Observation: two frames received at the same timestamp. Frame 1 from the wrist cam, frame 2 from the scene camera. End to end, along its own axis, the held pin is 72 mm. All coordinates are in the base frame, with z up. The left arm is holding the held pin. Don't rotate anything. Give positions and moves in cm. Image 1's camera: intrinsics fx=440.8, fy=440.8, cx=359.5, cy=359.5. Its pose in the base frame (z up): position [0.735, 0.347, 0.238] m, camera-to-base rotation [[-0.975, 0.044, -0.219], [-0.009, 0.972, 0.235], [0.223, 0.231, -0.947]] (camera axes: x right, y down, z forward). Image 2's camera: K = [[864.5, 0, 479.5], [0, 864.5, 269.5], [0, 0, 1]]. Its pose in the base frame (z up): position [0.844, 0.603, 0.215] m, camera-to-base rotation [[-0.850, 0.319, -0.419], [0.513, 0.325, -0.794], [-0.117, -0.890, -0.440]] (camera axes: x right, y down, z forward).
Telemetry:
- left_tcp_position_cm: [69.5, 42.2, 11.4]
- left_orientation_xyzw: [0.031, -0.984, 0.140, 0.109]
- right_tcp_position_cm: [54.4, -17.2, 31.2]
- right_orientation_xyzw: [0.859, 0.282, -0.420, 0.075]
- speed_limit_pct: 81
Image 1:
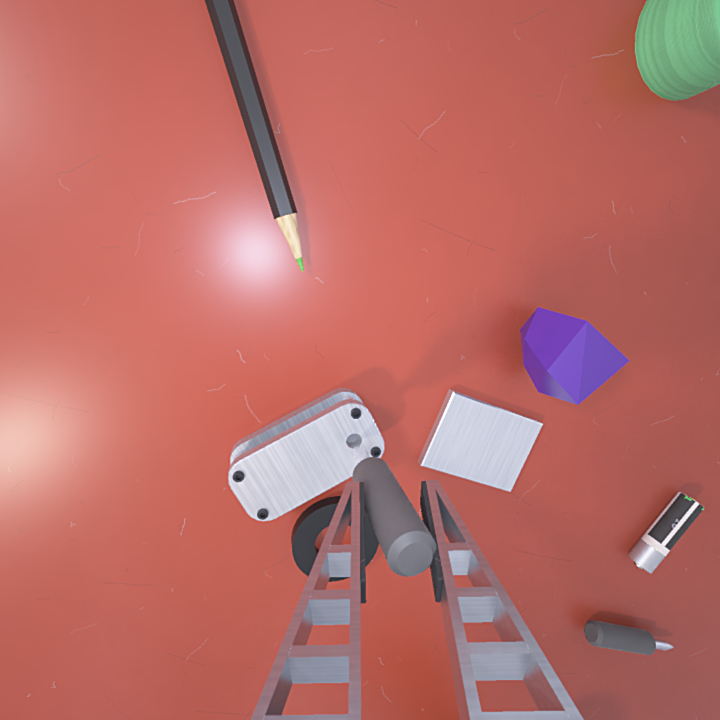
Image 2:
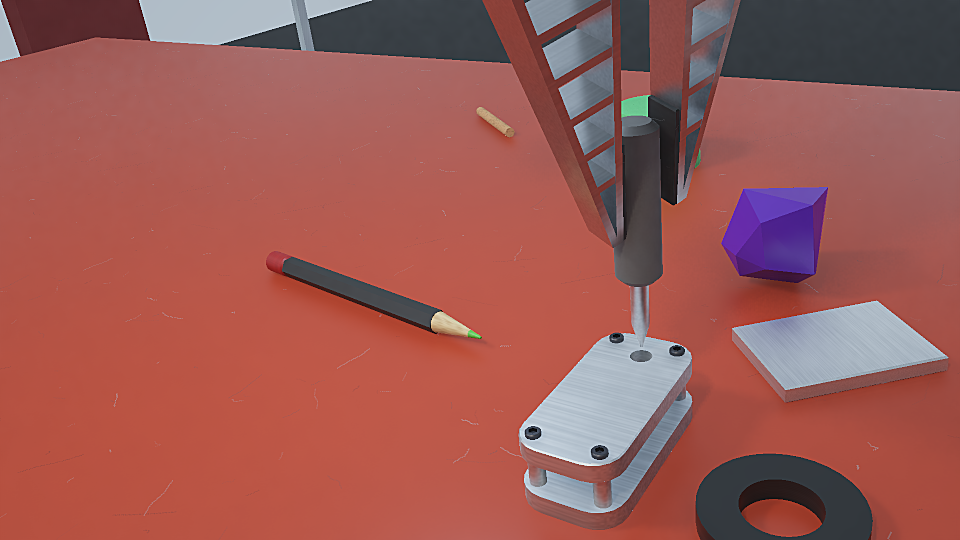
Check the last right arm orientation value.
[0.859, 0.282, -0.420, 0.075]
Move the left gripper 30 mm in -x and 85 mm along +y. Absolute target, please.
[66.5, 50.7, 11.4]
